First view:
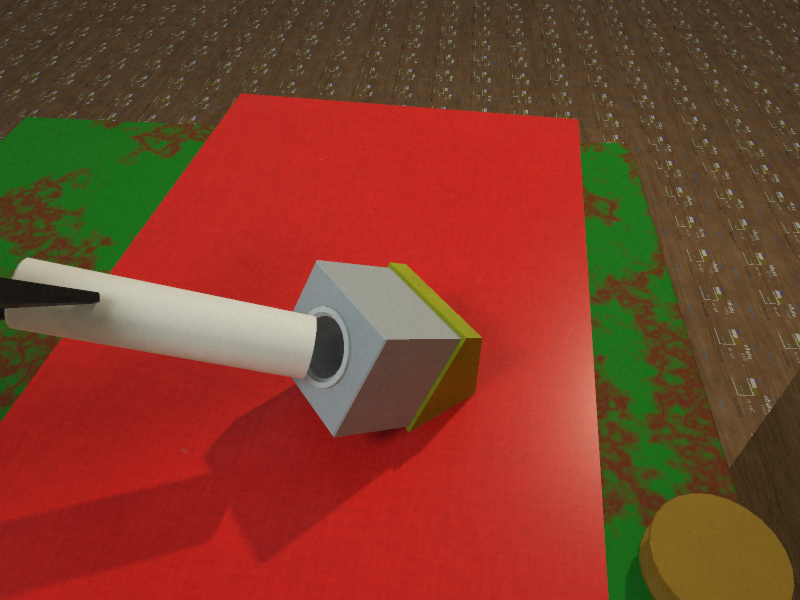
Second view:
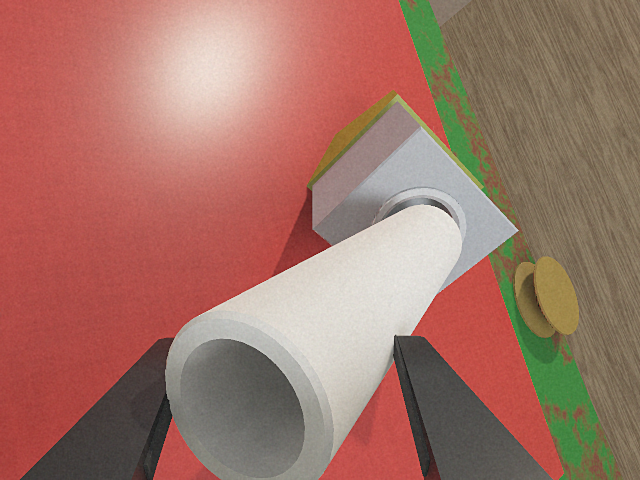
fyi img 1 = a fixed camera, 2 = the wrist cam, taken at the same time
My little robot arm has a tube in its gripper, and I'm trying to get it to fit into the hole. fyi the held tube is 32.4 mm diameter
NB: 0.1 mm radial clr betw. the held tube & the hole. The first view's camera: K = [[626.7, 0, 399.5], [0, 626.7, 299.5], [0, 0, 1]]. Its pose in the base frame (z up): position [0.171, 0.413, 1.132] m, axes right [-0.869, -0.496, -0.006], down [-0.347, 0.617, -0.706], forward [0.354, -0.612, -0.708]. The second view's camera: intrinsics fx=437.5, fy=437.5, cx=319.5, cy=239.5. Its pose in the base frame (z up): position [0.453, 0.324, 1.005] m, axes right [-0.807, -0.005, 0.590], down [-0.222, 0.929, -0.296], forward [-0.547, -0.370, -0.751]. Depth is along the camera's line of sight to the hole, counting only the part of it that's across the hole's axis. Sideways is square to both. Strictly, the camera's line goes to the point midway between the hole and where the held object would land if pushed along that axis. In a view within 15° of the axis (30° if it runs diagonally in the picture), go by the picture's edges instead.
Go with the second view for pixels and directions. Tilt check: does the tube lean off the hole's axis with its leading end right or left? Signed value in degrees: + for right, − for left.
+16
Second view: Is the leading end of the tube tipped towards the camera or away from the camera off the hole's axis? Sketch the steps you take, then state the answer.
Leading end at [422, 242]
50 mm back along its center line: [388, 272]
If it were straight, that would be at [456, 314]
The difference has a component of 52.0 px towards the camera
At about 2.51 px/mm, that's 52.0 / 2.51 = 20.7 mm
Its tail end leans asin(20.7 / 50) = 24° that way, so its leading end points away from the camera
Answer: away
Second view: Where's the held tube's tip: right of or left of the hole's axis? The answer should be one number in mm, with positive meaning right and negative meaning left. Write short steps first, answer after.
Leading end at [422, 242], hole at [418, 233]
Gap along the axis ≈ 8.2 mm
Pushed straight in, it lands at [418, 233]
Its miss has a component of 0.1 px left
Scale that way ≈ 2.3 px/mm
Offset = 0.1 / 2.3 = 0.0 mm
Answer: 0.0
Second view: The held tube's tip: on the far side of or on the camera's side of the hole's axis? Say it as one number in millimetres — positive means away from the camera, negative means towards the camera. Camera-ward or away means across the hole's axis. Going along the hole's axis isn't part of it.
+0.1
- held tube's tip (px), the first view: [308, 347]
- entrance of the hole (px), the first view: [321, 347]
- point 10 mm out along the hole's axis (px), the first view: [305, 347]
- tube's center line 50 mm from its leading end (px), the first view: [207, 328]
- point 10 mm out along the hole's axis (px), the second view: [423, 244]
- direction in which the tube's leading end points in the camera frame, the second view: [0.43, -0.20, 0.88]
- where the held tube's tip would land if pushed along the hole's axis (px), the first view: [321, 347]
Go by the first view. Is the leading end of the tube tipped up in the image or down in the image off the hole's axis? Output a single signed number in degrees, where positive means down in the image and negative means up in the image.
+12
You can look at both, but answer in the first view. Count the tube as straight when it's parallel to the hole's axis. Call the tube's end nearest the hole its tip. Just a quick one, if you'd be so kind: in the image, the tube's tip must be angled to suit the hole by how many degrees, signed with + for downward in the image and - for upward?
-12°
